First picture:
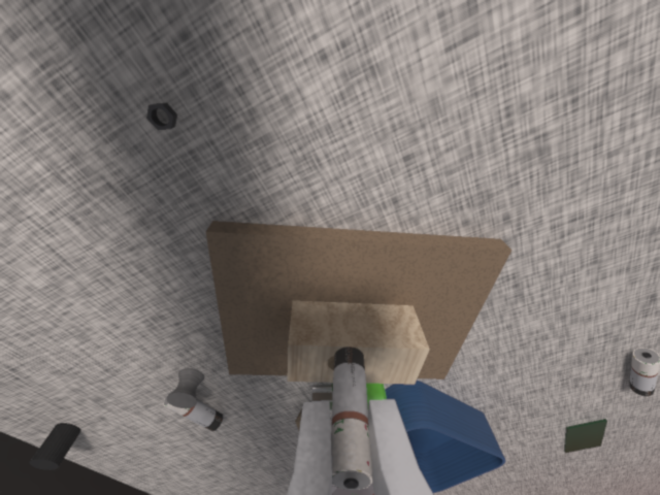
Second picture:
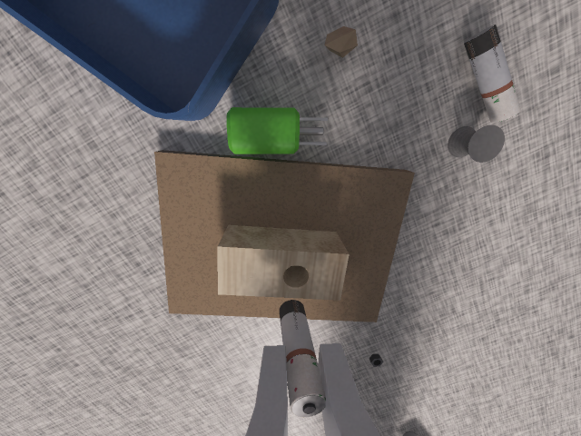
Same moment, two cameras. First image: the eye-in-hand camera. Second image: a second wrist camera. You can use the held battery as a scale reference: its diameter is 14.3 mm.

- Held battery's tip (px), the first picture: [349, 356]
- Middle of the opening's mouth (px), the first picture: [341, 364]
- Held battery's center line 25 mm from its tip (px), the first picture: [349, 407]
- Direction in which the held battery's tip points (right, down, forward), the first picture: [0.04, -0.50, 0.87]
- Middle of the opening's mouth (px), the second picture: [296, 277]
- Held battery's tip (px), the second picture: [291, 309]
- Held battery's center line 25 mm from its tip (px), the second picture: [298, 348]
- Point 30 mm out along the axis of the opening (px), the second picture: [300, 315]
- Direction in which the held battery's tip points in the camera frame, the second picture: [-0.11, -0.39, 0.91]
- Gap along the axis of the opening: 7.1 mm
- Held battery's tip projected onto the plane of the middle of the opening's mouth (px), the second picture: [290, 300]
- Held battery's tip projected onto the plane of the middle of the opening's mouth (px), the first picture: [347, 344]
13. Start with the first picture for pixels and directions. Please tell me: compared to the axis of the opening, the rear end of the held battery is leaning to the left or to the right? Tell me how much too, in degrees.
4° left
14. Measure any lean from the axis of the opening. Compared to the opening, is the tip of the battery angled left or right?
Right.
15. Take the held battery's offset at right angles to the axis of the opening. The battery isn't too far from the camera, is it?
No, it isn't.
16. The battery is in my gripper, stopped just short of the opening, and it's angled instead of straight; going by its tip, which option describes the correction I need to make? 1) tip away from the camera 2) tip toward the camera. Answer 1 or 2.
2
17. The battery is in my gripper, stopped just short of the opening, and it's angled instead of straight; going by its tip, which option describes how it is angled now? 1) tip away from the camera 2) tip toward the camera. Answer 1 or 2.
1
